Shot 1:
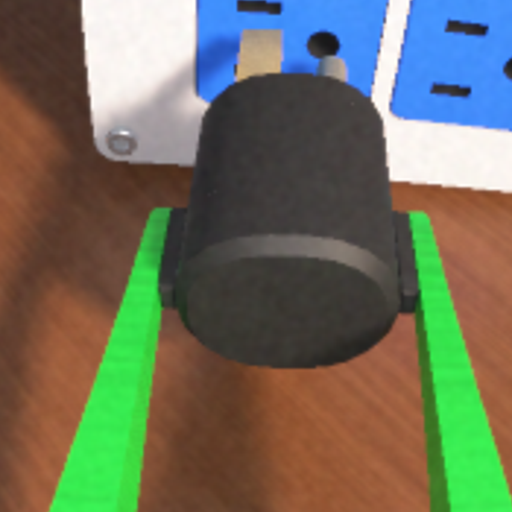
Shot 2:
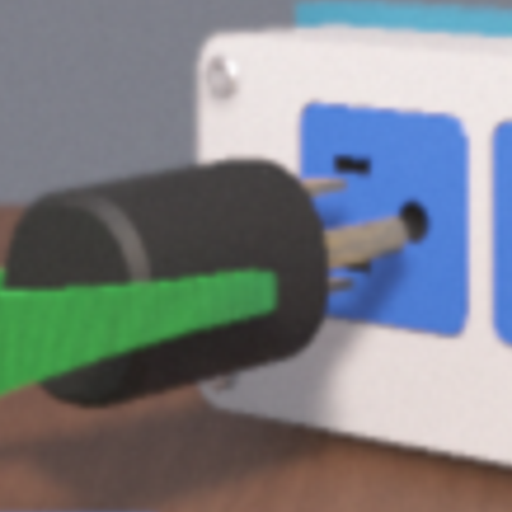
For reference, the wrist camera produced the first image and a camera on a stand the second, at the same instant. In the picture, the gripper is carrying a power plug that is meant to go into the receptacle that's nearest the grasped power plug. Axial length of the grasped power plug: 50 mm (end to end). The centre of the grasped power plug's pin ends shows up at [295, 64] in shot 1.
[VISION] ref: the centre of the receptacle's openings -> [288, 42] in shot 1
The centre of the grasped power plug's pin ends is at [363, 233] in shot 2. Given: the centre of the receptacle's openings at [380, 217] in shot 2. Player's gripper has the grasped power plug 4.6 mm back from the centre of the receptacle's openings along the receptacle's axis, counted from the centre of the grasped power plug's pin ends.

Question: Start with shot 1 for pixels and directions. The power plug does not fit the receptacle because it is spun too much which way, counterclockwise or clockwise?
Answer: counterclockwise
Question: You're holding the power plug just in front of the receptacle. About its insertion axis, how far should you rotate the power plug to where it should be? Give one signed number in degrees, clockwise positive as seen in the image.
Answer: +4°
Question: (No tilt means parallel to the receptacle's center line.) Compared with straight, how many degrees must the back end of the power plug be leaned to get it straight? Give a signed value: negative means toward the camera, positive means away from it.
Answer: -3°
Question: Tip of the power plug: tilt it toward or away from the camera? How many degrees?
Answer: Away, 3°
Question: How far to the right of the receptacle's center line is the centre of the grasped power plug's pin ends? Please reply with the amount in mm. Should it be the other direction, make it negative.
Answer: 1
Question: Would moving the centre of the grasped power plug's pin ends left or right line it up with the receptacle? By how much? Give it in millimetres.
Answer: 1 mm left
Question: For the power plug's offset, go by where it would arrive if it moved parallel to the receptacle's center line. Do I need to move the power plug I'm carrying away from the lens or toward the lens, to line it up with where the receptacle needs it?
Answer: I need to move it toward the lens.
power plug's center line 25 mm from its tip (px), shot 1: [291, 169]
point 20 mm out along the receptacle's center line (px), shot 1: [286, 112]
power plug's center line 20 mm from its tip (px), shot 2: [252, 258]
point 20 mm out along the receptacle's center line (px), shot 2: [272, 234]
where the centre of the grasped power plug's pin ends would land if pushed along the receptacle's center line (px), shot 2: [387, 229]
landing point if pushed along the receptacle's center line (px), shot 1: [295, 50]
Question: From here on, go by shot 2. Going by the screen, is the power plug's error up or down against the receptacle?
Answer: The error is down on the screen.
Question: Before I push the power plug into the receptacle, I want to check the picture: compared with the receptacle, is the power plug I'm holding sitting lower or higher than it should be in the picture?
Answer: lower
